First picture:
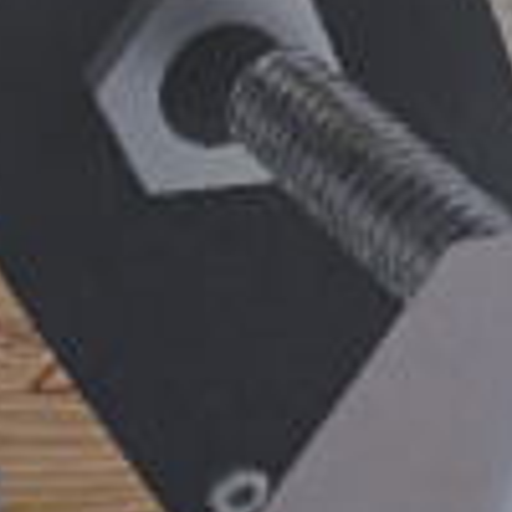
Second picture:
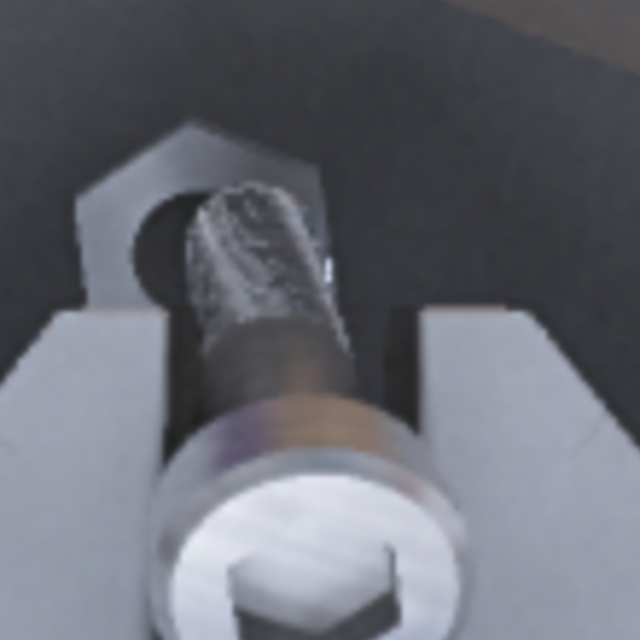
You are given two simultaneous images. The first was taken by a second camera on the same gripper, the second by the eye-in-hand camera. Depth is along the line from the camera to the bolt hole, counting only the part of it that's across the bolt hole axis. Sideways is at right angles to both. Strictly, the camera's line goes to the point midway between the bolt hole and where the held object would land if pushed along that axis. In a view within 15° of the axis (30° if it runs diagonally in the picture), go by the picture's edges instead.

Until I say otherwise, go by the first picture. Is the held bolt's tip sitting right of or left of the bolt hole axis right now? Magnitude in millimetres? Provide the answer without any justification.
1.9 mm right
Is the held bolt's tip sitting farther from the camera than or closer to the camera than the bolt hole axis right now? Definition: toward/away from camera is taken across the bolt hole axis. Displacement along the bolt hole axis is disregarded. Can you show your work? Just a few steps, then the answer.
The first picture: tip at (277, 98), bolt hole at (224, 86)
The second picture: tip at (251, 241), bolt hole at (205, 257)
Let g be the gap along the axis, d the offset away from the first picture's camera, and s the offset to the right in the first picture
s ≈ 1.9 mm
In the first picture it looks 2.9 mm out along the axis: 0.62 g + 0.78 d - 0.01 s = 2.9
In the second picture it looks 2.6 mm across the axis (right is positive): 1.0 d - 0.03 s = 2.6
Solving: g = 1.4 mm, d = 2.7 mm
Final answer: Farther
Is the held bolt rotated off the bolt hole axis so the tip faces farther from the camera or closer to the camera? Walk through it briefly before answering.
Tip at (277, 98)
10 mm back along its center line: (364, 176)
If it were straight, that would be at (357, 171)
The difference has a component of 8.8 px farther from the camera
At about 12.16 px/mm, that's 8.8 / 12.16 = 0.7 mm
Its back end leans asin(0.7 / 10) = 4° that way, so its tip points closer to the camera
Final answer: Closer
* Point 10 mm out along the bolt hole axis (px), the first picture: (299, 159)
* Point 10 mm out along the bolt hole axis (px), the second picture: (197, 309)
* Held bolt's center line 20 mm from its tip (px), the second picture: (271, 355)
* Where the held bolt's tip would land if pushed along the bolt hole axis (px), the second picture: (251, 235)
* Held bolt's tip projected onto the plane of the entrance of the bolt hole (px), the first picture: (267, 89)
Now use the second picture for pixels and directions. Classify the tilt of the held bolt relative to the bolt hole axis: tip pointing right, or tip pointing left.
Left
